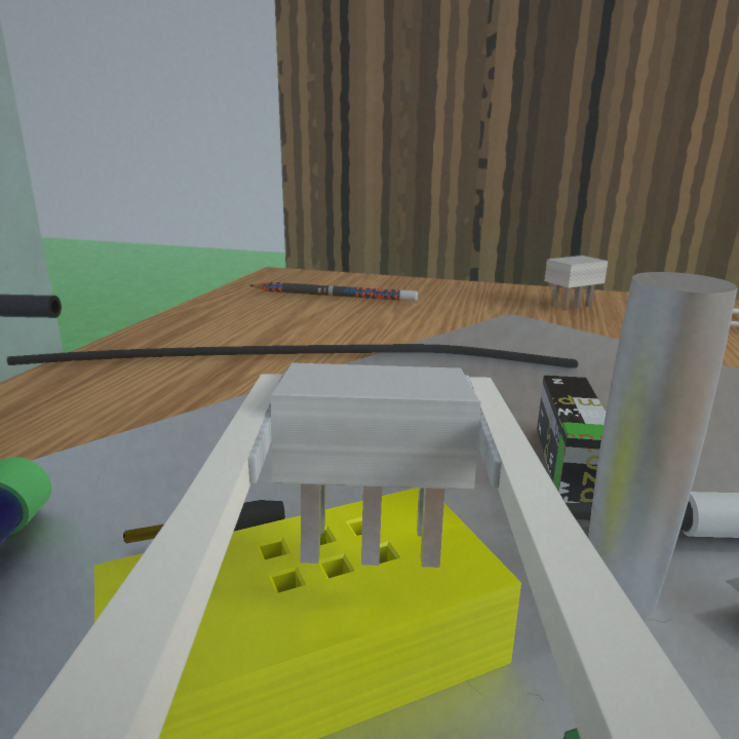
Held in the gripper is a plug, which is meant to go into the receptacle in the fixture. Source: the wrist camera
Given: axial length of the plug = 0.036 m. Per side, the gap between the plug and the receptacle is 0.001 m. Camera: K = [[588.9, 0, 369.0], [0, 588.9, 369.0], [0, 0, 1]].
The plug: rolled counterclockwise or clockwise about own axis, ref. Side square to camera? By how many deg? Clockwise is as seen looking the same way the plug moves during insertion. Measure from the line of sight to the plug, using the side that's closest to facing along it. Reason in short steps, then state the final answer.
Across its lower end, its midline runs from [305, 542] to [436, 546]
Square to the camera, that would run from [305, 542] to [436, 547]
So it's rolled about 0°
Answer: 0 degrees
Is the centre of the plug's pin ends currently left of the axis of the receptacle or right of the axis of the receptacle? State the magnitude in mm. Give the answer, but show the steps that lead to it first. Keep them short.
Lower end at [370, 544], receptacle at [327, 550]
Gap along the axis ≈ 14.6 mm
Pushed straight in, it lands at [369, 599]
Its miss has a component of 42.2 px right
Scale that way ≈ 4.3 px/mm
Offset = 42.2 / 4.3 = 9.8 mm
Answer: Right, 9.8 mm
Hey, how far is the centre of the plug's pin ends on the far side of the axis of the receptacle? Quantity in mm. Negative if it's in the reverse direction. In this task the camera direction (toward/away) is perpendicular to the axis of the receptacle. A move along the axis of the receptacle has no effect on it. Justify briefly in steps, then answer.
Lower end at [370, 544], receptacle at [327, 550]
Gap along the axis ≈ 14.6 mm
Pushed straight in, it lands at [369, 599]
Its miss has a component of 49.8 px towards the camera
Scale that way ≈ 2.94 px/mm
Offset = 49.8 / 2.94 = 16.9 mm
Answer: -16.9
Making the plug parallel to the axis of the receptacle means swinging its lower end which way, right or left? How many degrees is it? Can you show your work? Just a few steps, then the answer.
Lower end at [370, 544]
30 mm back along its center line: [375, 408]
If it were straight, that would be at [372, 415]
The difference has a component of 3.8 px right
At about 5.11 px/mm, that's 3.8 / 5.11 = 0.7 mm
Its tail end leans asin(0.7 / 30) = 1° that way, so its lower end points left
Answer: Right, 1 degree
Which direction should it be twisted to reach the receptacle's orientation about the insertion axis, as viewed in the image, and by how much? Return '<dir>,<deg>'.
counterclockwise,24
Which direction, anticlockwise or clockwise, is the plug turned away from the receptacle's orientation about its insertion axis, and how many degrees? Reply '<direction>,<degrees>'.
clockwise,24
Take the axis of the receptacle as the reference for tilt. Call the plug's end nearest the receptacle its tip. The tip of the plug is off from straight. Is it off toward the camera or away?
toward
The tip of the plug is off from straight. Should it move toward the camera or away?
away
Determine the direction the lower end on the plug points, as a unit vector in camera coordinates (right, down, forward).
[-0.03, 0.97, 0.23]
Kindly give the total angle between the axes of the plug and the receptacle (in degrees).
8 degrees
